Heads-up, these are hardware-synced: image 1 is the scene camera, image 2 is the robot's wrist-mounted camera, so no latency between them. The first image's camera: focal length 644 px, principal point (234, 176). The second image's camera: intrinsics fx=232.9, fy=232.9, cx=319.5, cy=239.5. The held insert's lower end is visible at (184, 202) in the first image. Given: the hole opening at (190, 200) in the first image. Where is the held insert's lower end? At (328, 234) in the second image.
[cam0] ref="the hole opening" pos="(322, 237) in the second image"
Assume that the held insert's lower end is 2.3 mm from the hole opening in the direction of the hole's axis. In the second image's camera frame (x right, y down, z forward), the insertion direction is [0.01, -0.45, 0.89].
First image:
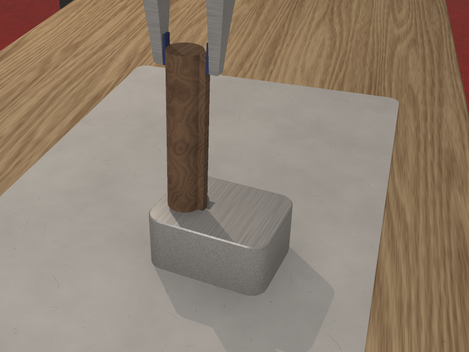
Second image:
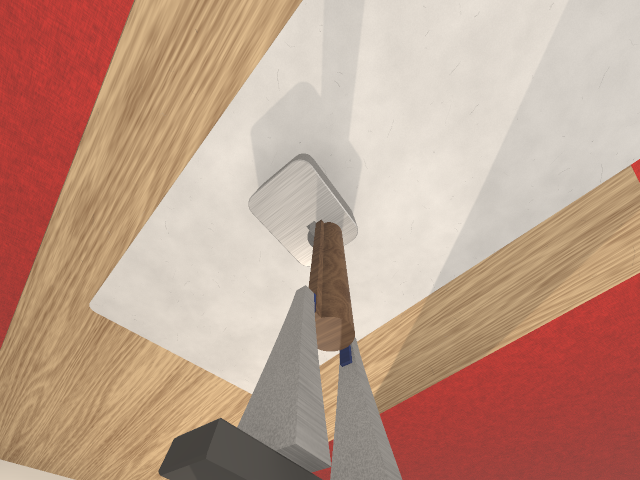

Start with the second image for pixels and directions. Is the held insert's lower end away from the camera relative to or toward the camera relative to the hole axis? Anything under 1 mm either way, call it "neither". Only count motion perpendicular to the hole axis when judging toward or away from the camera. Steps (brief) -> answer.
The second image: leading end at (328, 234), hole at (322, 237)
The first image: leading end at (184, 202), hole at (190, 200)
Let g be the gap along the axis, d the offset away from the second image's camera, and s the offset to the right in the second image
s ≈ 6.3 mm
In the second image it looks -2.8 mm out along the axis: 0.44 g + 0.9 d - 0.03 s = -2.8
In the first image it looks -1.8 mm out along the axis: 0.83 g + 0.5 d - 0.26 s = -1.8
Solving: g = 2.2 mm, d = -4.0 mm
So: toward
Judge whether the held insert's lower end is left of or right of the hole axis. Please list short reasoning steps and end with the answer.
Leading end at (328, 234), hole at (322, 237)
Gap along the axis ≈ 2.3 mm
Pushed straight in, it lands at (328, 233)
Its miss has a component of 7.0 px right
Scale that way ≈ 1.11 px/mm
Offset = 7.0 / 1.11 = 6.3 mm
So: right
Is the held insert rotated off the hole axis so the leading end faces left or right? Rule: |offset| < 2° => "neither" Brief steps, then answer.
Leading end at (328, 234)
50 mm back along its center line: (329, 265)
If it were straight, that would be at (331, 265)
The difference has a component of 1.7 px left
At about 1.44 px/mm, that's 1.7 / 1.44 = 1.2 mm
Its rear end leans asin(1.2 / 50) = 1° that way, so its leading end points right
So: neither
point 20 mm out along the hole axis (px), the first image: (189, 175)
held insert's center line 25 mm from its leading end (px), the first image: (184, 171)
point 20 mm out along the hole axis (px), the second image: (322, 248)
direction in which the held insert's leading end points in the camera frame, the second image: [0.03, -0.46, 0.89]
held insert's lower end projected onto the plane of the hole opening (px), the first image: (184, 205)
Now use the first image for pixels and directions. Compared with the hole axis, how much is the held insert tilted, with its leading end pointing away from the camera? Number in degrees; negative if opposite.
-1
